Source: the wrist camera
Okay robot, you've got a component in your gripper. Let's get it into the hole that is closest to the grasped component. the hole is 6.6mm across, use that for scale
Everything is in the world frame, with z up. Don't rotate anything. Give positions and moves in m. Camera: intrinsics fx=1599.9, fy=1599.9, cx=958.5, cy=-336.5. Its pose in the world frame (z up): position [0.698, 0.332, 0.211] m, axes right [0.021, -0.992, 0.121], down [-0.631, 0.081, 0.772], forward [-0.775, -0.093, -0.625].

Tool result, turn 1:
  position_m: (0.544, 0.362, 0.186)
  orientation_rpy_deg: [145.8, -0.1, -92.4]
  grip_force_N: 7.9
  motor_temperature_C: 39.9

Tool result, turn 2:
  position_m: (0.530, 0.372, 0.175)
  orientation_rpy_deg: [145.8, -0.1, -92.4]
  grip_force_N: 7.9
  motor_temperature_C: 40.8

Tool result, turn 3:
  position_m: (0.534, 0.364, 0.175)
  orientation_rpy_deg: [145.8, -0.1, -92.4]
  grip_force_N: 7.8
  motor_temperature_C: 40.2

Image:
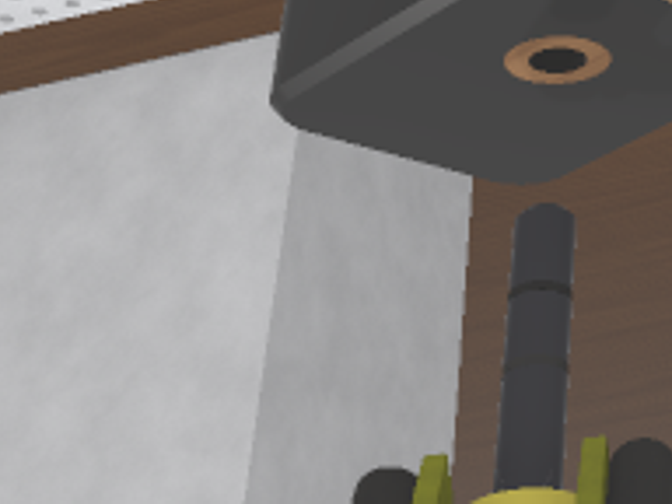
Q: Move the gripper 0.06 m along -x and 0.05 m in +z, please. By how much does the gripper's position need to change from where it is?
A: (-0.060, 0.000, 0.050)
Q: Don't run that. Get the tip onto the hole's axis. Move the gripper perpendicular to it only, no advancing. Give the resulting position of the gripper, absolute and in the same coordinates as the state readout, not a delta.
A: (0.534, 0.363, 0.175)
